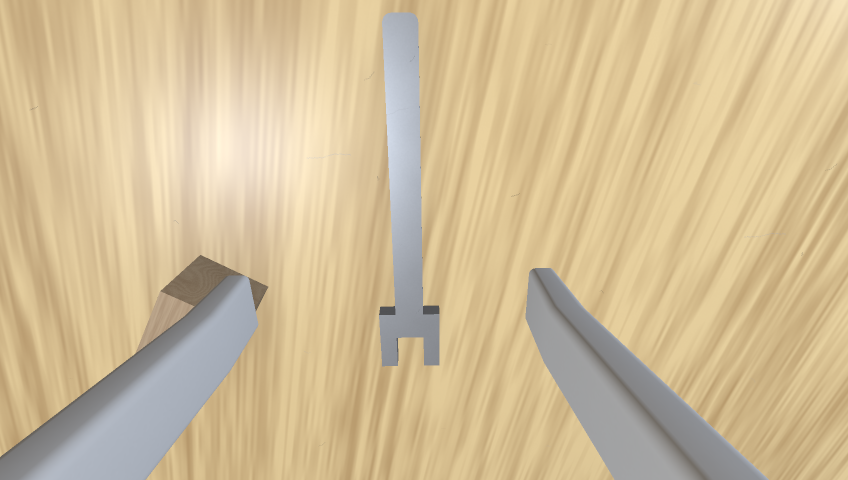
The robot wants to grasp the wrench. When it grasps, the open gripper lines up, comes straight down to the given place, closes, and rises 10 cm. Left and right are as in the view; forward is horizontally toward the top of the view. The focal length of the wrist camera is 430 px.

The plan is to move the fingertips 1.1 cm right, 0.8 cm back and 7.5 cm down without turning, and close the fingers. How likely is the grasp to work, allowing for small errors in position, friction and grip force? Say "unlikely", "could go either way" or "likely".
could go either way

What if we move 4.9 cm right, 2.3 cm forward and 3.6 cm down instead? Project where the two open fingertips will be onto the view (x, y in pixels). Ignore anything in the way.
(414, 195) and (645, 189)

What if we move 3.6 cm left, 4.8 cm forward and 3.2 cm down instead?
(155, 124) and (409, 118)
